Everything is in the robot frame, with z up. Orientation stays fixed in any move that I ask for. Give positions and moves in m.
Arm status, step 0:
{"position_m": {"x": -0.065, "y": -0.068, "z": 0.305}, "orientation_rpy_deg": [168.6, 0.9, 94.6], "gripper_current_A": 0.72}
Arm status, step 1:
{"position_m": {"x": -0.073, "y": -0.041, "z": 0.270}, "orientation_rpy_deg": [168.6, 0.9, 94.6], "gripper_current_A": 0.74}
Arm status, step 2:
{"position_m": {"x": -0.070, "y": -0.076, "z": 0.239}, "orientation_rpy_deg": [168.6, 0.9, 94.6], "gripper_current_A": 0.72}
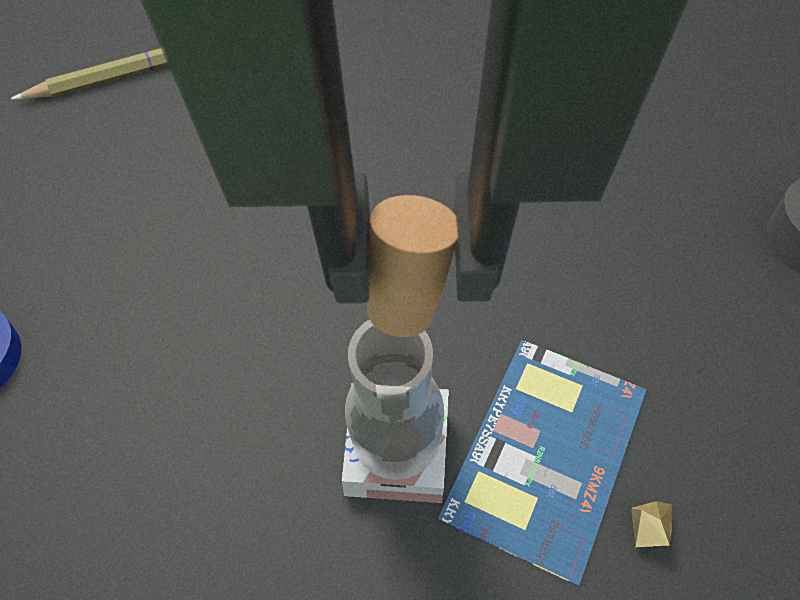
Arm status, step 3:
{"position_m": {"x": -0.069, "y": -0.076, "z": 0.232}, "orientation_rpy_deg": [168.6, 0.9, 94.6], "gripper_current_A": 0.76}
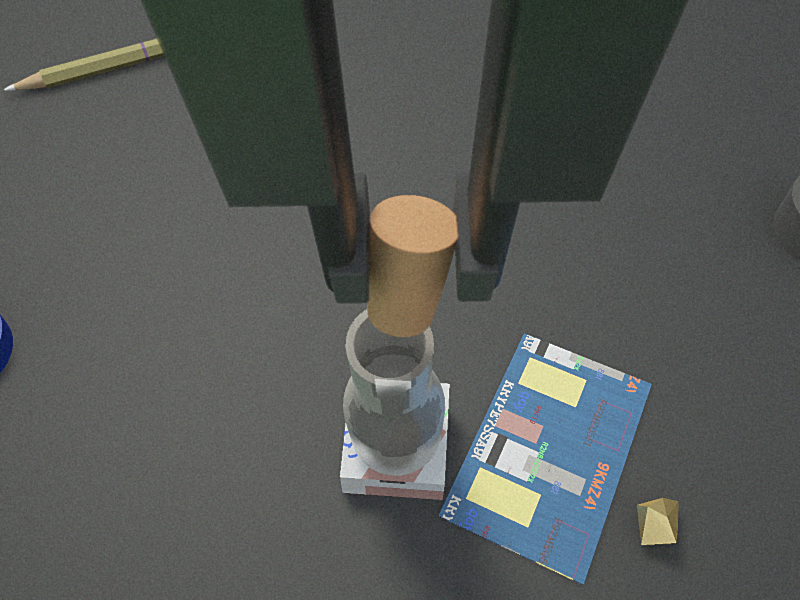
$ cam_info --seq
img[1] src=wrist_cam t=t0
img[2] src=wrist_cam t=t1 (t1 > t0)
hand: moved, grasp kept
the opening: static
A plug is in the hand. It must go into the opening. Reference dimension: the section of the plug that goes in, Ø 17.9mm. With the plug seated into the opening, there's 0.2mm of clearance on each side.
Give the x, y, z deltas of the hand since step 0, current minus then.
{"x": -0.004, "y": -0.008, "z": -0.073}
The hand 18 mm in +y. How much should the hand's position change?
{"x": 0.000, "y": 0.018, "z": 0.000}
